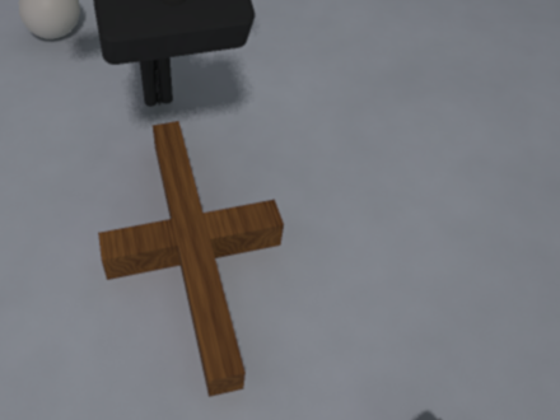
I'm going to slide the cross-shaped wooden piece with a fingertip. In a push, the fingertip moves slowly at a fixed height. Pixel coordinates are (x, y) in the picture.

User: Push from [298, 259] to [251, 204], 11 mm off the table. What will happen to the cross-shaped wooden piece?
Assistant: It slides, and turns counterclockwise by about 25° (seen from above).
